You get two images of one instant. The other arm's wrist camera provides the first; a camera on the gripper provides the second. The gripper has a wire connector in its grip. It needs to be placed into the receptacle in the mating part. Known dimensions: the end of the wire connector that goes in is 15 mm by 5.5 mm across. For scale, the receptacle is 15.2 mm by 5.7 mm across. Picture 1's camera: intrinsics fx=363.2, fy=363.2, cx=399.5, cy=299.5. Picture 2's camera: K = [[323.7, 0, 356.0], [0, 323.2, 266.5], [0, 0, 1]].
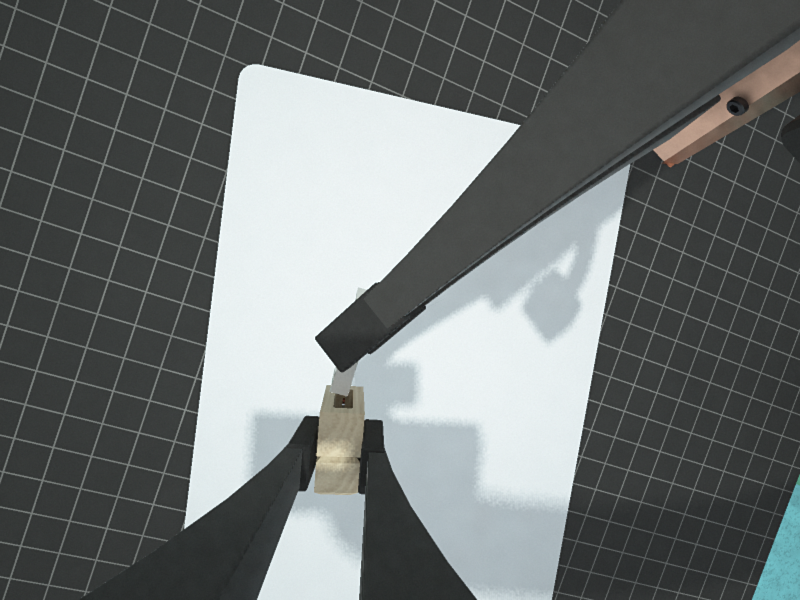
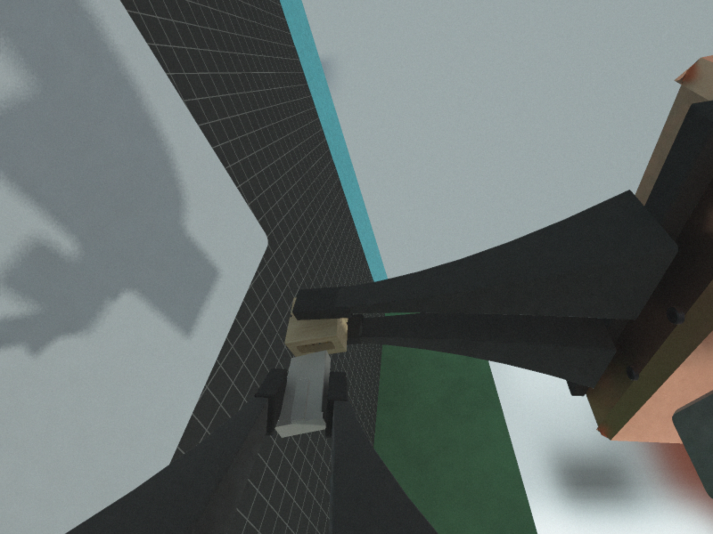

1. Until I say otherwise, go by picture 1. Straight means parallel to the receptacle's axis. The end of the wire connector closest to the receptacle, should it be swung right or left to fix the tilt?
It should be swung right.
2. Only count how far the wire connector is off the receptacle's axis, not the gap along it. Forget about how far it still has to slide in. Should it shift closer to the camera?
Yes
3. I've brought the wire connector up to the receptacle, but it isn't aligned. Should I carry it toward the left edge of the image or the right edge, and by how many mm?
The right edge, 1.5 mm
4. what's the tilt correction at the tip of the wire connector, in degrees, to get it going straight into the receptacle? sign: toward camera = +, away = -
+6°
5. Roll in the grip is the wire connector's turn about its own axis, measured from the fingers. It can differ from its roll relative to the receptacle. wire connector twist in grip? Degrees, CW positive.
-22°
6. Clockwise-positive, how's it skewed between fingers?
-22°
